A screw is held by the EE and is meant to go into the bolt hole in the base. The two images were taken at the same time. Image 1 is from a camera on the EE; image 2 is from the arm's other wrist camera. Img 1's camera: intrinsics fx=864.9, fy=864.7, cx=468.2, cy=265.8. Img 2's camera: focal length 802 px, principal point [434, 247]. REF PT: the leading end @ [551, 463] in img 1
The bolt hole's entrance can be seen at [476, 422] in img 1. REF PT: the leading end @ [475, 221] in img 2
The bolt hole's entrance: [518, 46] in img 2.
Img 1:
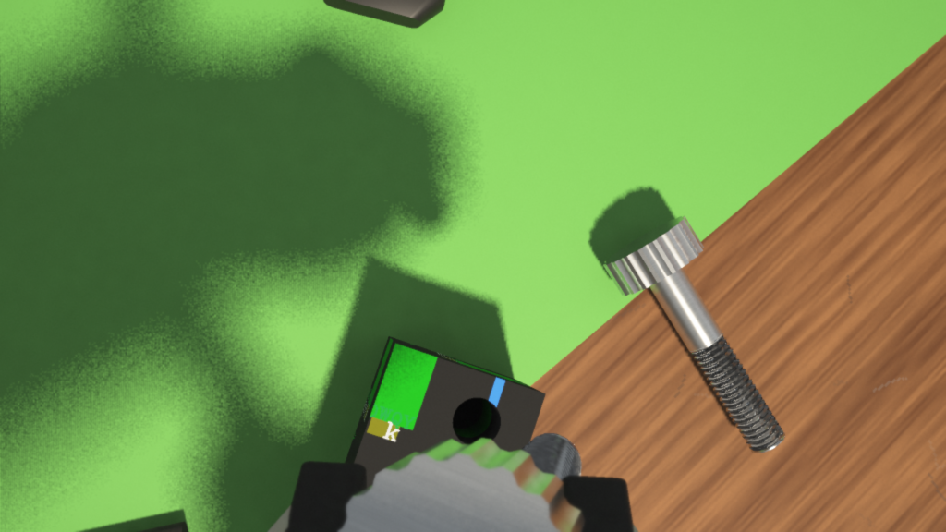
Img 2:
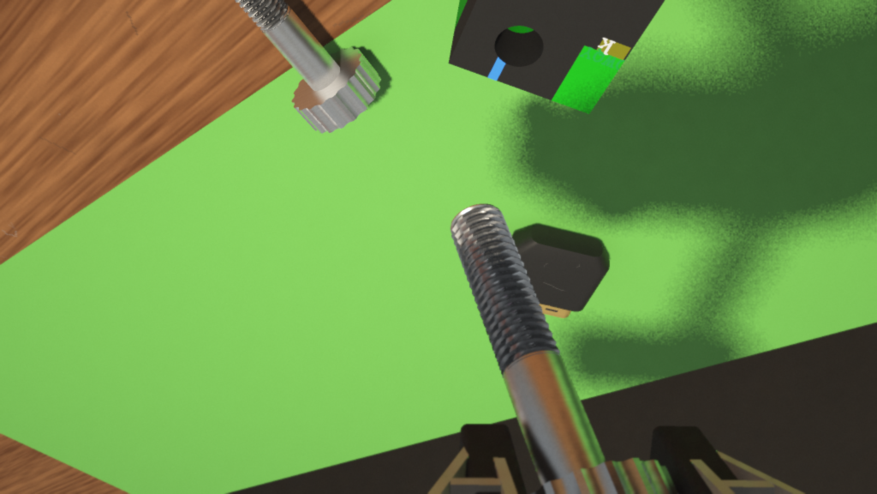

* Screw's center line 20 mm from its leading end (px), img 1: [530, 489]
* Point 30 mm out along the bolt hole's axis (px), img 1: [499, 444]
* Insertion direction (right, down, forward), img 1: [-0.13, 0.04, 0.99]
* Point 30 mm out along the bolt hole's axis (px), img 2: [510, 140]
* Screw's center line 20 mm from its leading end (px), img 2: [510, 311]
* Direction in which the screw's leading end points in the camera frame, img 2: [-0.25, -0.75, 0.62]
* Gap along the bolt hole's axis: 51.4 mm
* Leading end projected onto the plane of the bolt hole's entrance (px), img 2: [496, 46]
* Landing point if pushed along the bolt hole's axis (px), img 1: [498, 419]

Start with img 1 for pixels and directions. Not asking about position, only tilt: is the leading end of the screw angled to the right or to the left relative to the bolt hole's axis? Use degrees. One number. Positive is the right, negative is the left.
21

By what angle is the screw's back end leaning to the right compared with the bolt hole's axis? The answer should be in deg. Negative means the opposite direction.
-21

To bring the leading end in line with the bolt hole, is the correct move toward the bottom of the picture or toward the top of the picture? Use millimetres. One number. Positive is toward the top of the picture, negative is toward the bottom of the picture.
-0.4

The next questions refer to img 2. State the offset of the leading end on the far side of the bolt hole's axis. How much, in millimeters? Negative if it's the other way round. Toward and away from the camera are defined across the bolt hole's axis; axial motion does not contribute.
0.5
